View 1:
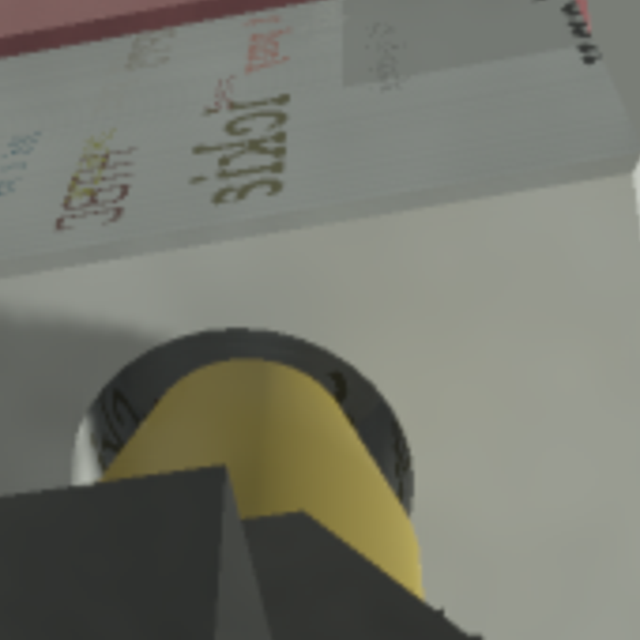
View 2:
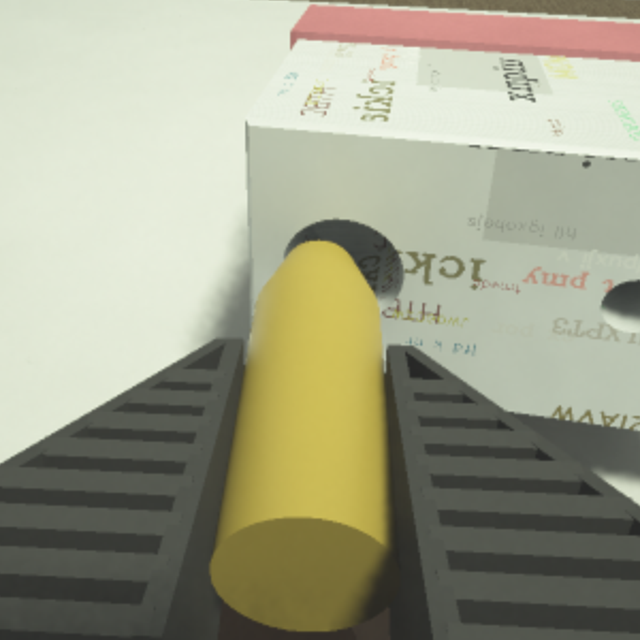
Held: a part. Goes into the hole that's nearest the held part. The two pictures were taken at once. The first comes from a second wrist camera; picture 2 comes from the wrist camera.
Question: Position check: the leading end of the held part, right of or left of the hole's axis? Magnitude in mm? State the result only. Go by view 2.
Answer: Left, 4.0 mm
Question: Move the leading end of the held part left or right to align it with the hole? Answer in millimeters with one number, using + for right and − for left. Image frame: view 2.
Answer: 4.0
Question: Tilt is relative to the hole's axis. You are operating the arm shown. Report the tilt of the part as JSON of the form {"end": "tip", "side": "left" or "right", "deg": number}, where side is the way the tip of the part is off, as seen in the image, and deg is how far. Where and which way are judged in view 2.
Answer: {"end": "tip", "side": "left", "deg": 7.7}
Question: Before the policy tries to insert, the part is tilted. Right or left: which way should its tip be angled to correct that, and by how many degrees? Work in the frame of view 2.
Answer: Right, 7.7 degrees
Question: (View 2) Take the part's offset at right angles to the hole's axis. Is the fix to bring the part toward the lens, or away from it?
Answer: Away from the lens, 0.6 mm.
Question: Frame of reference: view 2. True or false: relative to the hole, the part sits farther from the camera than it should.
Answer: False
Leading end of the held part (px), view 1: (248, 443)
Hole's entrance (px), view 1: (241, 483)
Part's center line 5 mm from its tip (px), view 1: (246, 494)
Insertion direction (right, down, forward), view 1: [0.06, -0.34, 0.94]
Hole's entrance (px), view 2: (342, 271)
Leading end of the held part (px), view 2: (319, 269)
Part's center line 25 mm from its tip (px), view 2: (314, 378)
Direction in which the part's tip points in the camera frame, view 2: [0.05, -0.47, 0.88]
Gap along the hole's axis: 2.1 mm
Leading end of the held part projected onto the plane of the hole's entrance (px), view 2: (321, 263)
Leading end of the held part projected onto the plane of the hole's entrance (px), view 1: (250, 426)
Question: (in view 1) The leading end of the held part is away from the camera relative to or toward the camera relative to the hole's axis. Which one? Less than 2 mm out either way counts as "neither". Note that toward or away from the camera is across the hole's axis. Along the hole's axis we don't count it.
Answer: Toward
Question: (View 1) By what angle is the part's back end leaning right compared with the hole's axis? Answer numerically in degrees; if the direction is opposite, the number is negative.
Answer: 1.3
